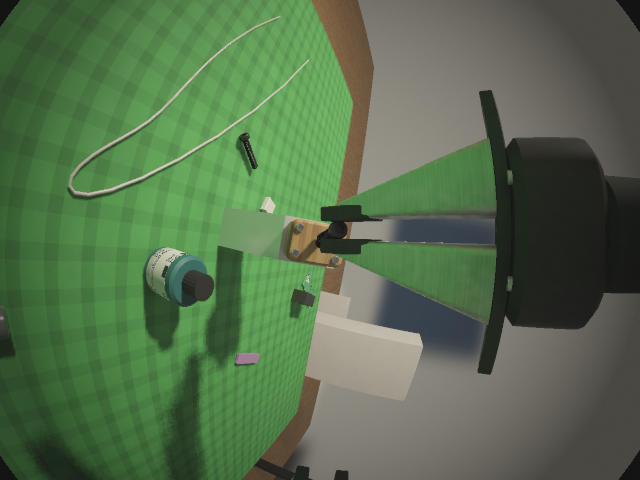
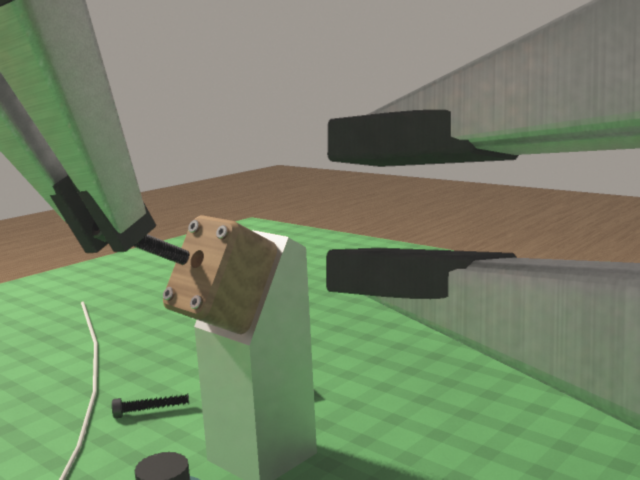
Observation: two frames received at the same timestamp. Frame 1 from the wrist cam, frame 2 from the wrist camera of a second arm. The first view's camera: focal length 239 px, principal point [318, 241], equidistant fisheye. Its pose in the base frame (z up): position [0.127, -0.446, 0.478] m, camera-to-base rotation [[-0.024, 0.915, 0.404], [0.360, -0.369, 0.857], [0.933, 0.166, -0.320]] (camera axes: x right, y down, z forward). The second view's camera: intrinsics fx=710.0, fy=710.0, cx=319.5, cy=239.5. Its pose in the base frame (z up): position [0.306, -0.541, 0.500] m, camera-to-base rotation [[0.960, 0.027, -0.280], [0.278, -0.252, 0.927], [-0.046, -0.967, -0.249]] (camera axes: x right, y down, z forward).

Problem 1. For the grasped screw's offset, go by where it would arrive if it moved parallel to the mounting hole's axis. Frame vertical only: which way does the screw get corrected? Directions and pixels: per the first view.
Toward the bottom
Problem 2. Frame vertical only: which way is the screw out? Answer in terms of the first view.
Toward the top
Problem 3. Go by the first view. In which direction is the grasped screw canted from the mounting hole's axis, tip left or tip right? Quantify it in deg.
right, 0.1 degrees
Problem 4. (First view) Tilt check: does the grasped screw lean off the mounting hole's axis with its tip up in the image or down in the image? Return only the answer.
down
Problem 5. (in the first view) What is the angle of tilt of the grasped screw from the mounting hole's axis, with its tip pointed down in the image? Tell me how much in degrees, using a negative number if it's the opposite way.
7.5
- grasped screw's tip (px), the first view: [321, 237]
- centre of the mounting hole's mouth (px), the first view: [320, 243]
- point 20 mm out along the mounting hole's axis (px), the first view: [329, 244]
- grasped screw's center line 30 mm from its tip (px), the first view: [335, 230]
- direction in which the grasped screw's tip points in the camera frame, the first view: [-0.23, 0.10, 0.97]
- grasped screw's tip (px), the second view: [185, 257]
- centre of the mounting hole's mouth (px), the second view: [197, 259]
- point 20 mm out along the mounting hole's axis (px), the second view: [155, 240]
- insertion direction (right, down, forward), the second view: [0.59, 0.34, 0.73]
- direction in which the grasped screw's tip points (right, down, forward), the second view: [0.69, 0.33, 0.65]
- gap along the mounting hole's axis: 0.26 cm
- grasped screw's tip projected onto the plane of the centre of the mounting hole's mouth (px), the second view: [190, 260]
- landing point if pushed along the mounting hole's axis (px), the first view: [320, 237]
